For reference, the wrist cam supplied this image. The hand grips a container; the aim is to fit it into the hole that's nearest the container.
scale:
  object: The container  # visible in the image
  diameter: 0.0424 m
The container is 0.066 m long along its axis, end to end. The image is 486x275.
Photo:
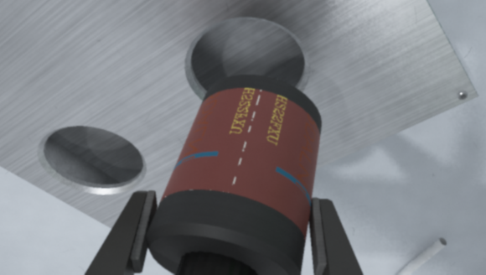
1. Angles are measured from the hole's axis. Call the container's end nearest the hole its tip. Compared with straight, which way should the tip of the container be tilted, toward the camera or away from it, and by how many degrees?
Away from the camera, 7.1°

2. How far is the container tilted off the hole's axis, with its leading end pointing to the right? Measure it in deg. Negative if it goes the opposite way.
11.7

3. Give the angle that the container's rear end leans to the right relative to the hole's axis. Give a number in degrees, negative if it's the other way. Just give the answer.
-11.7

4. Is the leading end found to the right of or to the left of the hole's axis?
right

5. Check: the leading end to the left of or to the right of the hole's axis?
right

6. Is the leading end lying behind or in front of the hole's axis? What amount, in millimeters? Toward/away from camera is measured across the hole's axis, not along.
2.1 mm behind

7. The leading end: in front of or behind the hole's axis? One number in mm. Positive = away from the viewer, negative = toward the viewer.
2.1
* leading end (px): x=262, y=113
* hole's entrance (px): x=247, y=71
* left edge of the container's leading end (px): x=210, y=103
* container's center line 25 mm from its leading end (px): x=245, y=174
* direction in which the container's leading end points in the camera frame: [0.19, -0.69, 0.70]
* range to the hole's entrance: 16.1 cm
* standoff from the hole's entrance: 21.0 mm
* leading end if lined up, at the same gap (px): x=246, y=108
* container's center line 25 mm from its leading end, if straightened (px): x=262, y=170
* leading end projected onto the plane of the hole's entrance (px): x=262, y=76
